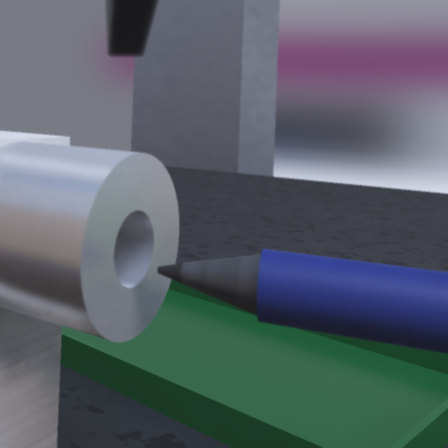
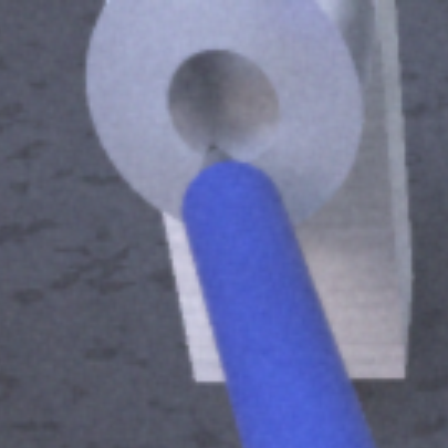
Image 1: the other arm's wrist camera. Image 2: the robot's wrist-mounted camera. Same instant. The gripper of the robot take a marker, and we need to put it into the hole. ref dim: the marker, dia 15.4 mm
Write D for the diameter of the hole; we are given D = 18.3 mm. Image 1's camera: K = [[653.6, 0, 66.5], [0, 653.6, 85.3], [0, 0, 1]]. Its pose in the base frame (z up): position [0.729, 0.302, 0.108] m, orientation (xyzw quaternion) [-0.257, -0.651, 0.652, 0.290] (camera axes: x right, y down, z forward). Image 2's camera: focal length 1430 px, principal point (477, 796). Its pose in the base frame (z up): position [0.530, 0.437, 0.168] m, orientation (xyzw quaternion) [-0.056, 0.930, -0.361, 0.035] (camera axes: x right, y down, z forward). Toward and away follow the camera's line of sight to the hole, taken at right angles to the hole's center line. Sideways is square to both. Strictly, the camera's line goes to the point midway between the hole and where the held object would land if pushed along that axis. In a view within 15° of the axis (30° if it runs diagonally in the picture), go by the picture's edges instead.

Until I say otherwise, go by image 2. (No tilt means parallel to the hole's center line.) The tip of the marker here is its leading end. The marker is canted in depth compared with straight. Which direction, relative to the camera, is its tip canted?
Away from the camera
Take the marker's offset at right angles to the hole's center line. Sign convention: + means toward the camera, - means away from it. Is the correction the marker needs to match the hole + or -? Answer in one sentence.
The correction is +.
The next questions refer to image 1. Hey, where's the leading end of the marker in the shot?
(158, 269)
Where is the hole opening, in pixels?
(134, 248)
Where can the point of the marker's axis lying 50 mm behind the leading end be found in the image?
(400, 305)
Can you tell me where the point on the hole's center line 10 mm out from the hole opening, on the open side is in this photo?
(172, 256)
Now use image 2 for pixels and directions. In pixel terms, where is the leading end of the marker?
(212, 149)
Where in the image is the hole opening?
(223, 108)
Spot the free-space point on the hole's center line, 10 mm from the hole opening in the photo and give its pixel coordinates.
(215, 134)
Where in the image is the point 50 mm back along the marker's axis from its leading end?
(261, 300)
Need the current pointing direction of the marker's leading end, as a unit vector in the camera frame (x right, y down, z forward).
[-0.26, -0.71, 0.65]
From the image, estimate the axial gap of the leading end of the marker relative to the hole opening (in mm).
7.3 mm
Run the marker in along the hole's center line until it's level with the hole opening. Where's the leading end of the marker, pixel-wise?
(218, 129)
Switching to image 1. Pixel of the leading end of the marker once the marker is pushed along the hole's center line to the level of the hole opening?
(131, 263)
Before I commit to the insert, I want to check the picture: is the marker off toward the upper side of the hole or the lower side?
It's off toward the lower side in the picture.
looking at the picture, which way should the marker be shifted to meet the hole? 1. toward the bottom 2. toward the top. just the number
2
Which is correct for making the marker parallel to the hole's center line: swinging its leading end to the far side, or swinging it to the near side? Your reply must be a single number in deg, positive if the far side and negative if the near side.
15
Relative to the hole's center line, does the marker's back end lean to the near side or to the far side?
Far side
